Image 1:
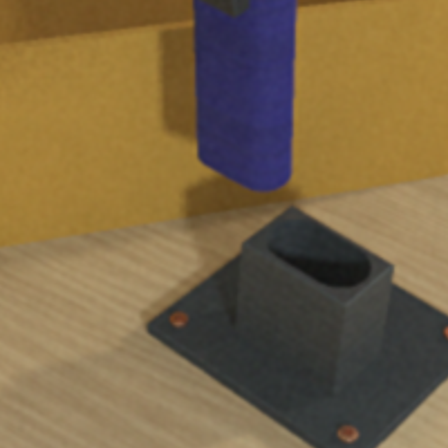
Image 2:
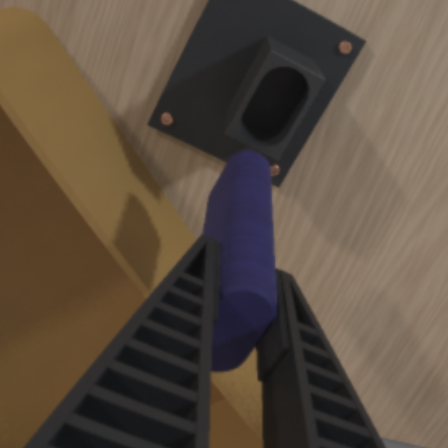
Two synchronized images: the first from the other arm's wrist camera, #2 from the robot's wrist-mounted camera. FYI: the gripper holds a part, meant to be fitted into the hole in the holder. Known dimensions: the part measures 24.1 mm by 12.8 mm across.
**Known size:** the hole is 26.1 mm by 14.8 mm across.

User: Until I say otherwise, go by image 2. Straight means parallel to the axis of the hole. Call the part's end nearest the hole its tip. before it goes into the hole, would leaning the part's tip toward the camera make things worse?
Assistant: yes
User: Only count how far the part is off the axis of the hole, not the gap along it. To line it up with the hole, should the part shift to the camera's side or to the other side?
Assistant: the camera's side
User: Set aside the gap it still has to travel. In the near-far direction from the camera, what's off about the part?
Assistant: It's too far from the camera.
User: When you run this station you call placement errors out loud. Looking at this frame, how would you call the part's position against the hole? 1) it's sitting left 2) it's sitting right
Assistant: 1
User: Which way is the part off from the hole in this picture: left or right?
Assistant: left
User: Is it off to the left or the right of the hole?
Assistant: left
